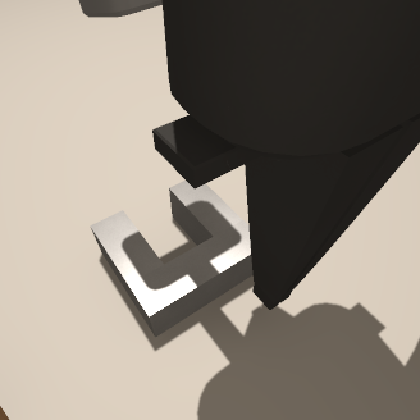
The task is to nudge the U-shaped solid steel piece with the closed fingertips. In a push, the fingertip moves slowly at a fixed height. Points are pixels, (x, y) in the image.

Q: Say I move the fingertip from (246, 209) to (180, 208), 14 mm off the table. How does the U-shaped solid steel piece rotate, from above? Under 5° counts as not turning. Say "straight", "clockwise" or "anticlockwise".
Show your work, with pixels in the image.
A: In the image, it goes mostly left.
The center of mass is at (182, 253).
The push's line passes above the center of mass.
Pushing left, above the center of mass, turns it counterclockwise.
Answer: anticlockwise
